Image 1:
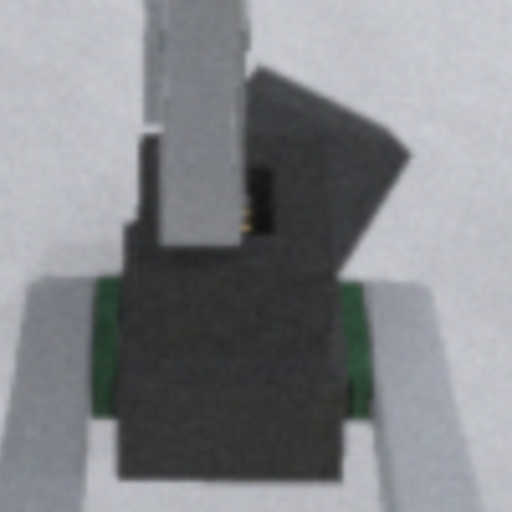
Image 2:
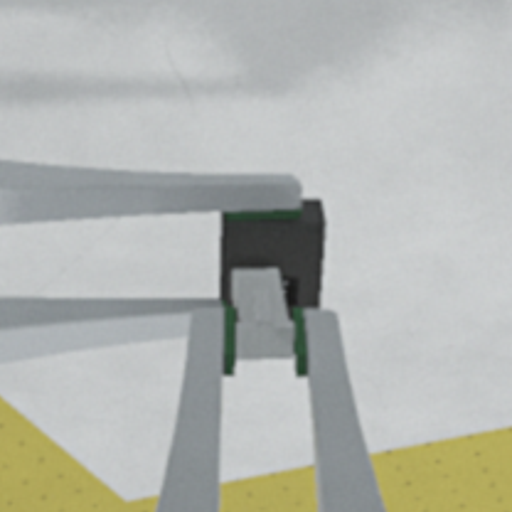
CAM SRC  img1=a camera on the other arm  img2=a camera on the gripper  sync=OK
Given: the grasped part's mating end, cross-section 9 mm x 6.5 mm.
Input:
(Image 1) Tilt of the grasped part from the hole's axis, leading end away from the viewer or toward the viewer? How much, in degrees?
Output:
Toward, 3°
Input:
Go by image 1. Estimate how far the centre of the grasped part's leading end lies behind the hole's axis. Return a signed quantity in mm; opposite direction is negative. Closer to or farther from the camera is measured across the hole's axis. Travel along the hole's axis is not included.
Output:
-4.2
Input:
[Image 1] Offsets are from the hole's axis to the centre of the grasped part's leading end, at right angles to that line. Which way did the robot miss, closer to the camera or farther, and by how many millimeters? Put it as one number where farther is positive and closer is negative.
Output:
-4.2 mm
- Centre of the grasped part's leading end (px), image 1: [200, 215]
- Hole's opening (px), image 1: [233, 199]
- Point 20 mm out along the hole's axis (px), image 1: [239, 1]
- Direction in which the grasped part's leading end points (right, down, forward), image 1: [0.00, 0.89, 0.45]
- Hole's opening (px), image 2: [274, 291]
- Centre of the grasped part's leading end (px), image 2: [255, 282]
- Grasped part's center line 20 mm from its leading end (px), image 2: [264, 340]
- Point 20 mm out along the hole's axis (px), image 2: [280, 349]
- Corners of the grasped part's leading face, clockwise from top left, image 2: [232, 269], [277, 267], [277, 295], [232, 296]
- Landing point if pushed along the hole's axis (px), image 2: [254, 278]
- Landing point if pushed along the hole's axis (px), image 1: [199, 228]
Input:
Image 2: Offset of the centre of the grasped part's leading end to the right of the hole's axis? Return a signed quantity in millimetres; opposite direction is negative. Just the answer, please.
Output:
-3.8
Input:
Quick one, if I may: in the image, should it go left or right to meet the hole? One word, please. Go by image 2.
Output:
right
